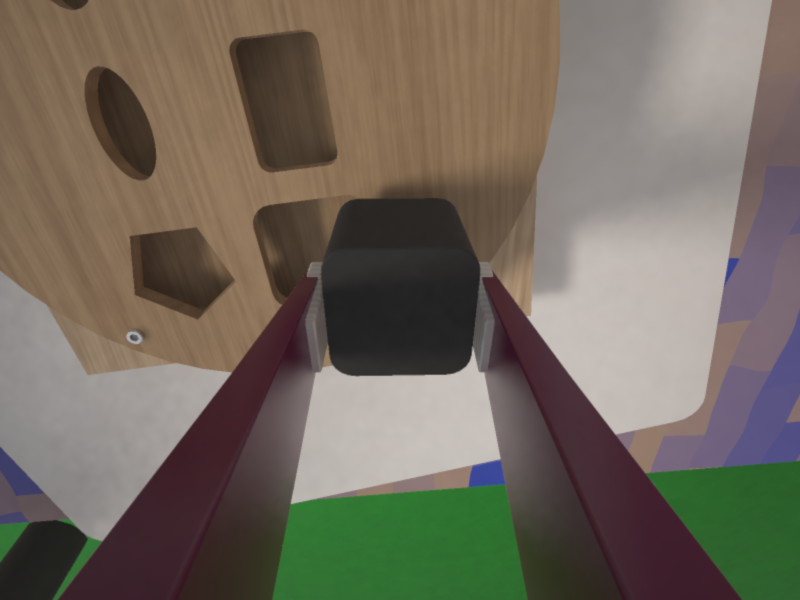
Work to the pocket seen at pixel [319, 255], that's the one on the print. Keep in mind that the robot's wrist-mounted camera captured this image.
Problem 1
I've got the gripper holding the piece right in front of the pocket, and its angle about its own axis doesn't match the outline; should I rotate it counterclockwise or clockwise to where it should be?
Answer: Rotate it 6° counterclockwise.
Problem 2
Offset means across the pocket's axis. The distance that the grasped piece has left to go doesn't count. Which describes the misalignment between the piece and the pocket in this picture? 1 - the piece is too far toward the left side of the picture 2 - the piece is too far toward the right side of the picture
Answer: 2
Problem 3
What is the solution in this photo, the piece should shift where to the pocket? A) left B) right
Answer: A
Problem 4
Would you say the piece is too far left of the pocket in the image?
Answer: No
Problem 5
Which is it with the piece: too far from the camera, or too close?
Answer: Too close to the camera, 5.3 mm.
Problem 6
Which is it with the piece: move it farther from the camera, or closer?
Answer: Move it farther from the camera, 5.3 mm.
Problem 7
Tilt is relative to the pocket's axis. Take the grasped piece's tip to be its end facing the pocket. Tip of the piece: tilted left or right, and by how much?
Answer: Right by 3°
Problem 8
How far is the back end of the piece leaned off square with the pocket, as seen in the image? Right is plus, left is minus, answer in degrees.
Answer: -3°
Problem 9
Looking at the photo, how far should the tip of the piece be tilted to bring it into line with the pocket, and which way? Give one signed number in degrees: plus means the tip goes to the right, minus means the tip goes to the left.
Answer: -3°
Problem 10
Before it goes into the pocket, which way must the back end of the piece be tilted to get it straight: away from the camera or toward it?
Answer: The back end must be tilted 3° toward the camera.
